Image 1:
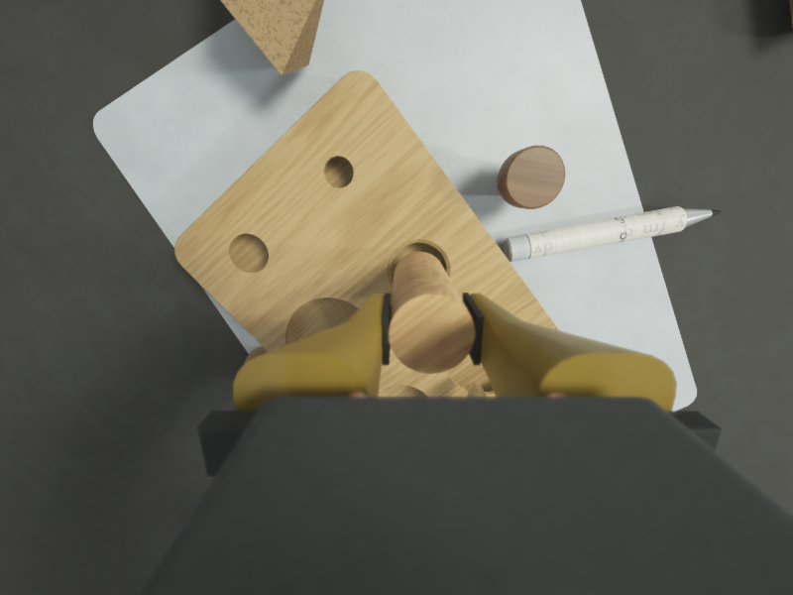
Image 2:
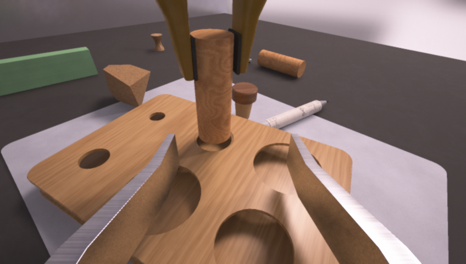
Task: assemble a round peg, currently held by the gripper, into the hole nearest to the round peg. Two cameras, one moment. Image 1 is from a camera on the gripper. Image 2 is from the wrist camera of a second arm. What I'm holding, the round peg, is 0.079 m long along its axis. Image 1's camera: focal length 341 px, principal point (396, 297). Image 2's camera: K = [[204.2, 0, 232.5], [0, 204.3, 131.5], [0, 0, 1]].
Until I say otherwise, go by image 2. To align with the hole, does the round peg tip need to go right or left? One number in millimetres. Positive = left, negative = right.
0.5

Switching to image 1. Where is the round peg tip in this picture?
(419, 276)

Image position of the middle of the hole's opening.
(418, 271)

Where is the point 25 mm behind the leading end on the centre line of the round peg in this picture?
(421, 289)

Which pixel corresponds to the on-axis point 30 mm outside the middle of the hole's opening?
(421, 285)

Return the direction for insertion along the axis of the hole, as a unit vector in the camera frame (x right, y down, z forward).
[0.01, -0.29, 0.96]

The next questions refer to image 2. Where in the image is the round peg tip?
(214, 133)

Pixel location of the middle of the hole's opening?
(214, 137)

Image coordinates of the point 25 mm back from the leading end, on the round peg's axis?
(213, 108)

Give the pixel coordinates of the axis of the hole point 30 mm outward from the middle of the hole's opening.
(213, 108)

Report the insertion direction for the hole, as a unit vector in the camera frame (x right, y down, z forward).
[-0.04, 0.78, 0.62]

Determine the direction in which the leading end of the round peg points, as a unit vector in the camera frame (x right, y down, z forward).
[-0.04, 0.78, 0.62]

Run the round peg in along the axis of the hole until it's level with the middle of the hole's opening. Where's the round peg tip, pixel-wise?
(214, 139)

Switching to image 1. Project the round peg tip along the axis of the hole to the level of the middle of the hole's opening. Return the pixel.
(418, 274)
